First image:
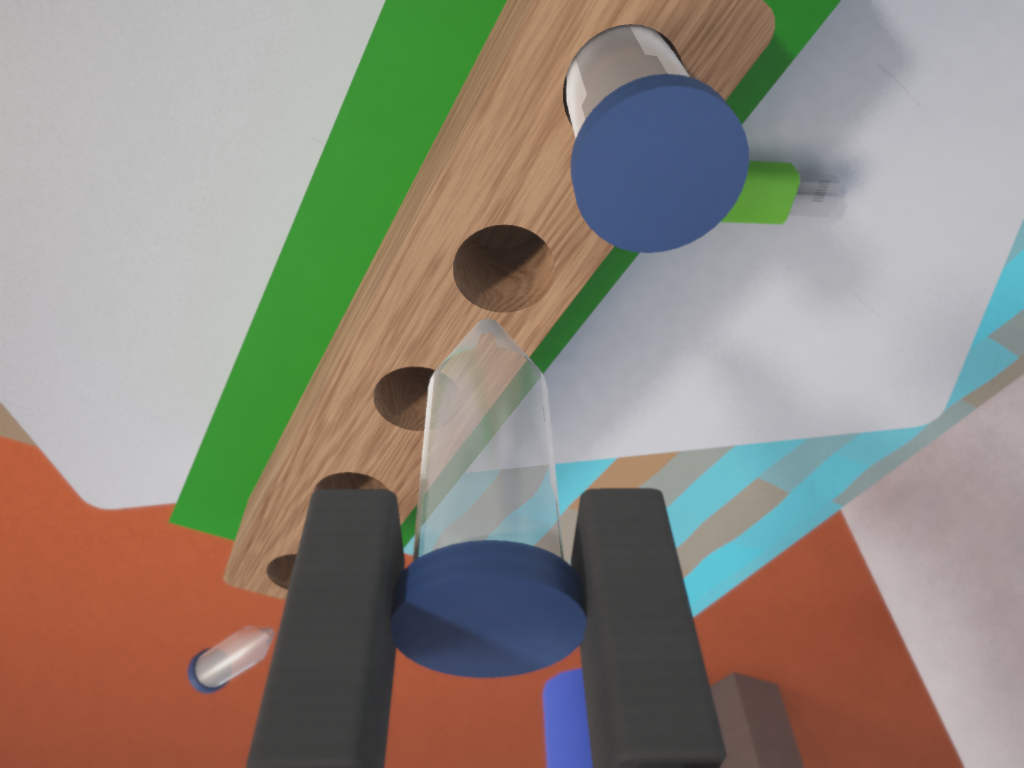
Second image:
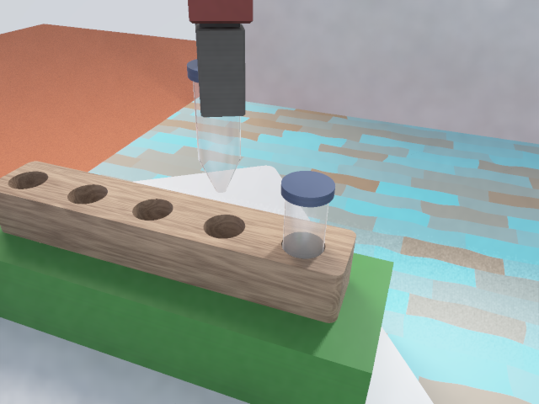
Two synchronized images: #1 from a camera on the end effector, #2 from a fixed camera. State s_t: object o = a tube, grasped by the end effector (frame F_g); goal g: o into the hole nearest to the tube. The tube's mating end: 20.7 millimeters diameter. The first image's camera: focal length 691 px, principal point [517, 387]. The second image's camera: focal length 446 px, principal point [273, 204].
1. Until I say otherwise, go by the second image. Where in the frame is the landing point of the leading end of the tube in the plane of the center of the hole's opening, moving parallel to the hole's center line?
[222, 222]
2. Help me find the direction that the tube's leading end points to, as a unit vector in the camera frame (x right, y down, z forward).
[-0.03, 0.84, 0.54]
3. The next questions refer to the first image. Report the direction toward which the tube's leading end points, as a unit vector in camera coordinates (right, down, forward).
[-0.03, -0.66, 0.75]
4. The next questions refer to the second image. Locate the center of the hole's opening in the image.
[224, 226]
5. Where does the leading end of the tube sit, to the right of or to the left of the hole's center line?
Left
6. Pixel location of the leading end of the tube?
[221, 190]
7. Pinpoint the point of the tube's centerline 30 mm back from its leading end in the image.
[218, 135]
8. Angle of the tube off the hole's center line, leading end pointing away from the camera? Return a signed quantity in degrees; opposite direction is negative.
0
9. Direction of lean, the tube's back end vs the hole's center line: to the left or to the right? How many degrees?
0°
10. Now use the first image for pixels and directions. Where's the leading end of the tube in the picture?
[487, 329]
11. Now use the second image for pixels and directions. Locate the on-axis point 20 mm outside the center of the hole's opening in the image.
[223, 193]
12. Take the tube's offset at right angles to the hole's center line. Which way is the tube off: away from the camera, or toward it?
away
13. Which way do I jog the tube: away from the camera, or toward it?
toward
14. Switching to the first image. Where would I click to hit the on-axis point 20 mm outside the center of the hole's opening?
[506, 326]
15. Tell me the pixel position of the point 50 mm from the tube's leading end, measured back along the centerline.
[488, 543]
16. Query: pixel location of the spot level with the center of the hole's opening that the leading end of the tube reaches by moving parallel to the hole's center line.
[487, 273]
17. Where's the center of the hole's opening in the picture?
[504, 270]
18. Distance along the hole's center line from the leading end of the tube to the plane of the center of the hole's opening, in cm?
2.00 cm
